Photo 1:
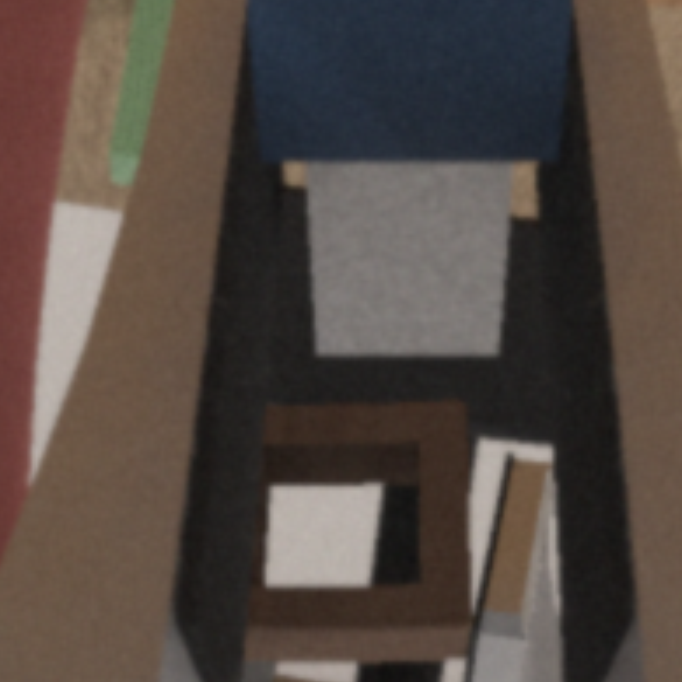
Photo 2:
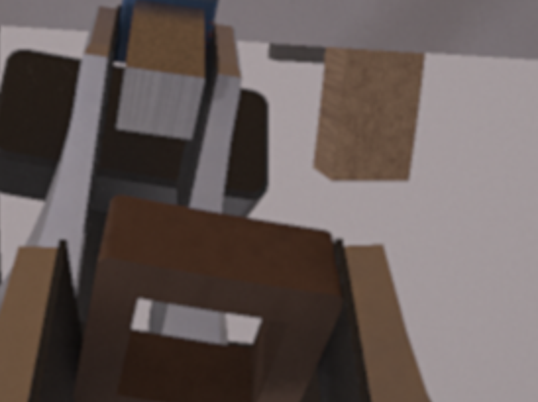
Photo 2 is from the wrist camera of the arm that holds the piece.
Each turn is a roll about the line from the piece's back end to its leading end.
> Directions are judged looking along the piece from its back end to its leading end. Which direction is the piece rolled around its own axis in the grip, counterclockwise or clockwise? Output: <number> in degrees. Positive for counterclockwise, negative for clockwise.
-11.7

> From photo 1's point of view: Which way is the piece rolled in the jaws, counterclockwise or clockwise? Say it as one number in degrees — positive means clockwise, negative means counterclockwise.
-11.7
